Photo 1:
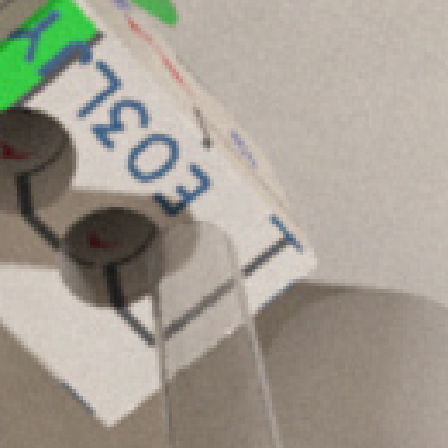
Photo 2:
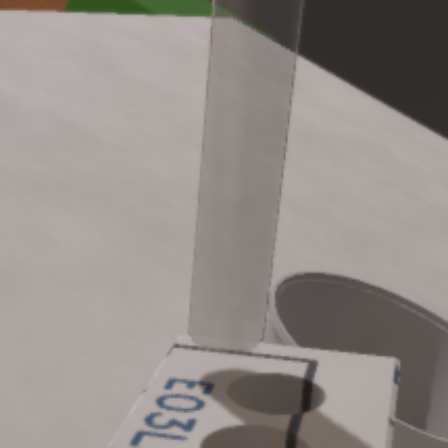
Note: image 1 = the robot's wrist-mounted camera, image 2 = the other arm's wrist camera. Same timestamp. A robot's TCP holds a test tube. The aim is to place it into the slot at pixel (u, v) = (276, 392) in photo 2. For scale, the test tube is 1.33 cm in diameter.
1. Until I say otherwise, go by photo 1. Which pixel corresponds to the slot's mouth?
(113, 258)
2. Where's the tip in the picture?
(192, 259)
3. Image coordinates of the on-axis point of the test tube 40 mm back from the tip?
(214, 395)
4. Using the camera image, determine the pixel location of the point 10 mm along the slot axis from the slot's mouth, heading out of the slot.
(120, 288)
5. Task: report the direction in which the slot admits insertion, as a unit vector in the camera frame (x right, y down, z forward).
[-0.10, -0.43, 0.90]
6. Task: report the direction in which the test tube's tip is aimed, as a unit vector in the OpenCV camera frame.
[-0.02, -0.43, 0.90]
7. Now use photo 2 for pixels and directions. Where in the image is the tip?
(225, 338)
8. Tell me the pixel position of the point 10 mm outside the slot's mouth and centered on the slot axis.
(279, 338)
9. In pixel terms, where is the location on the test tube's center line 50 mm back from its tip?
(254, 41)
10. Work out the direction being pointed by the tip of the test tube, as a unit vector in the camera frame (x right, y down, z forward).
[-0.05, 0.89, 0.46]
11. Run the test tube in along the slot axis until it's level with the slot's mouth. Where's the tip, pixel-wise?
(223, 374)
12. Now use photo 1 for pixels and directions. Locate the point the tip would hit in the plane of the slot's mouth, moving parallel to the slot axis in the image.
(185, 239)
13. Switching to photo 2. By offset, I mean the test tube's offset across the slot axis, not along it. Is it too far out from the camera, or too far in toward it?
Too far out from the camera, 6 mm.
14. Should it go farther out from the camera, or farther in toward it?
Farther in toward the camera, 6 mm.
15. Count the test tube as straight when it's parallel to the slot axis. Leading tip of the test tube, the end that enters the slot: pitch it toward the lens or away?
Toward the lens
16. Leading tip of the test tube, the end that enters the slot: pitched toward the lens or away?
Away
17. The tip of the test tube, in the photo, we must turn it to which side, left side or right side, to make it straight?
right
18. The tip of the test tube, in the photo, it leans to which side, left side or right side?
left
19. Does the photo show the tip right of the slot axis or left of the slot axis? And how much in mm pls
left, 9 mm
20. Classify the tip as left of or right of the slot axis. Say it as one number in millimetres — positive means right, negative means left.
-9
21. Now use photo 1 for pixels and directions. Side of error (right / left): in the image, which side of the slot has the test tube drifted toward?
Right
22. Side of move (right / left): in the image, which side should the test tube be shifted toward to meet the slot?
Left
